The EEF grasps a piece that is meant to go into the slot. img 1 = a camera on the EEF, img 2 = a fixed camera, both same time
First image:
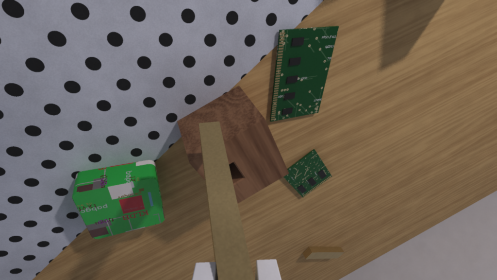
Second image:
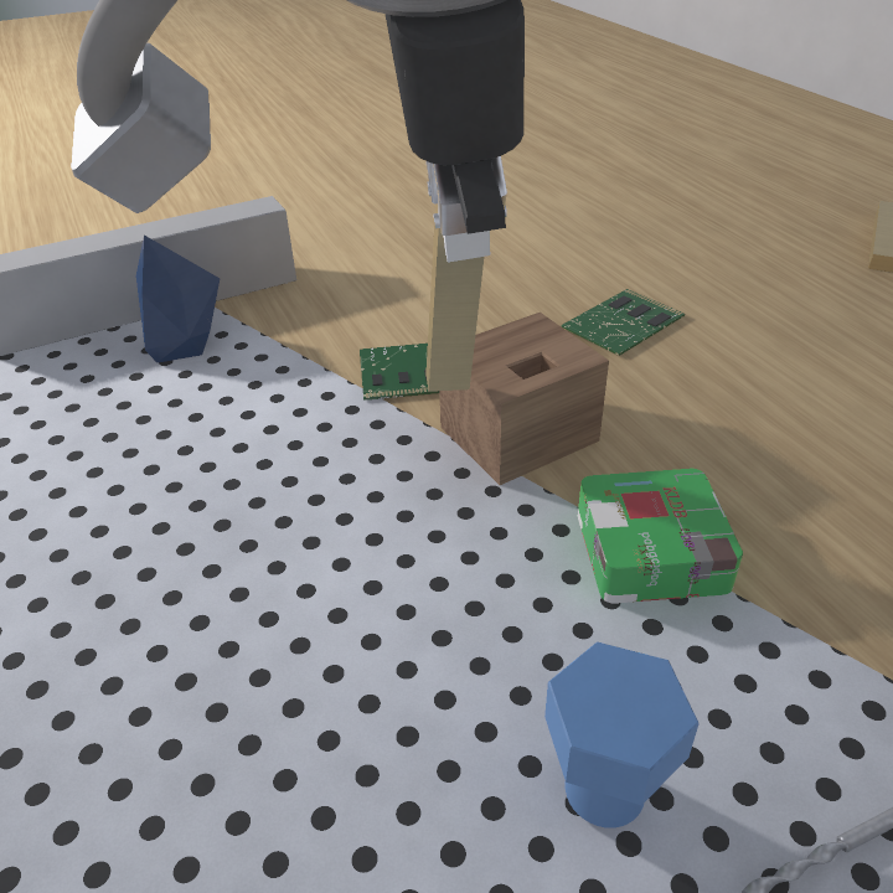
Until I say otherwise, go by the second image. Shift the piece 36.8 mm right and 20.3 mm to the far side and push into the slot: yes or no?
No. Swing the piece's back end 5.2 degrees left and 7.6 degrees to the far side, pivoting on its tip. Turn it 24.4 degrees counterclockwise, as seen from its back end. Then make that move, and slide it straight in.
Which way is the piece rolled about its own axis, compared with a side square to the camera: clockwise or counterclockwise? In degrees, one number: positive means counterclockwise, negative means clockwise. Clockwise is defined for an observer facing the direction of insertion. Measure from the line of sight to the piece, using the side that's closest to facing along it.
10.4
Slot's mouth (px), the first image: (231, 175)
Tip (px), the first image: (209, 134)
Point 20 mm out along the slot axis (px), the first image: (241, 198)
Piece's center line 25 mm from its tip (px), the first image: (215, 169)
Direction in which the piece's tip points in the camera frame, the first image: [-0.22, -0.66, 0.72]
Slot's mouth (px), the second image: (532, 365)
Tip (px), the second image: (447, 382)
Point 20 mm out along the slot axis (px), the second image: (534, 326)
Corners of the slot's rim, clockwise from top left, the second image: (508, 365), (541, 353), (557, 365), (523, 378)
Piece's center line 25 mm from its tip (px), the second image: (451, 336)
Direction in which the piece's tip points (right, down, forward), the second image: [-0.06, 0.68, 0.73]
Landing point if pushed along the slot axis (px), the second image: (447, 391)
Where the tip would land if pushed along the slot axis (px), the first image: (207, 129)
